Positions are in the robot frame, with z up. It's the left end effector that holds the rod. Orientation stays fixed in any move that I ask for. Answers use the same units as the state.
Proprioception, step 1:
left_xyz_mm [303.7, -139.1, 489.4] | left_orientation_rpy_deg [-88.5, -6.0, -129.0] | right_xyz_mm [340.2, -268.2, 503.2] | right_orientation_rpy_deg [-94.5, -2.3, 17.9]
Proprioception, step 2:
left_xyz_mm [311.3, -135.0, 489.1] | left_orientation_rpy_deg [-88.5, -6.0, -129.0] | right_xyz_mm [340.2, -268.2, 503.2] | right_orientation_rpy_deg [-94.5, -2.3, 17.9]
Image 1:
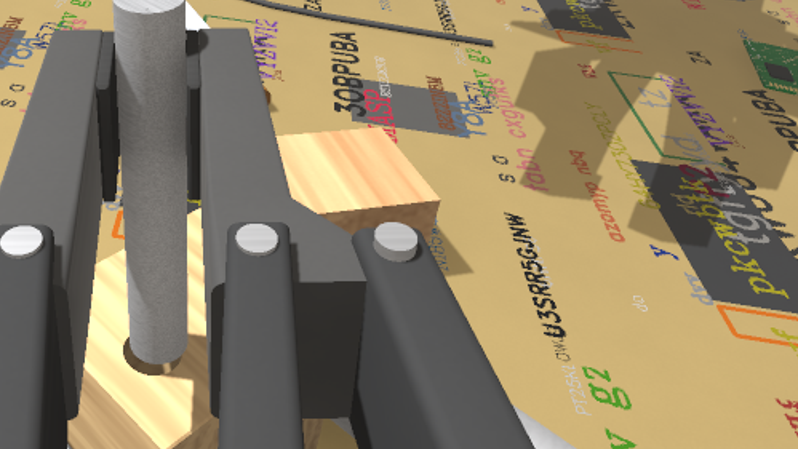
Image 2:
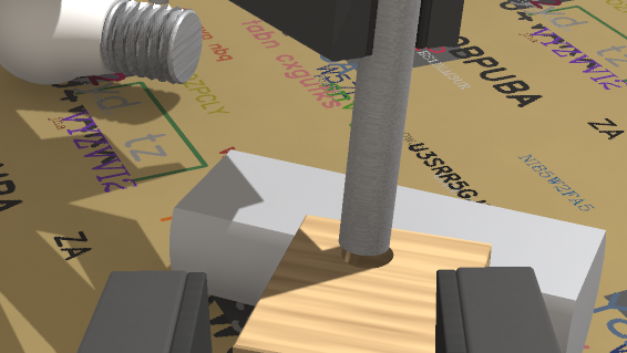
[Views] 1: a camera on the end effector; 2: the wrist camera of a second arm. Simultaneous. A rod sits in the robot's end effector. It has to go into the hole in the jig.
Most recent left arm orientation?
[-88.5, -6.0, -129.0]
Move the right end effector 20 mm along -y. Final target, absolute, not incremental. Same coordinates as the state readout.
[340.2, -288.2, 503.2]
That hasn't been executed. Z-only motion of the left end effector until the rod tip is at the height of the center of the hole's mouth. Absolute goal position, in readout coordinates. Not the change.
[311.3, -135.0, 485.9]
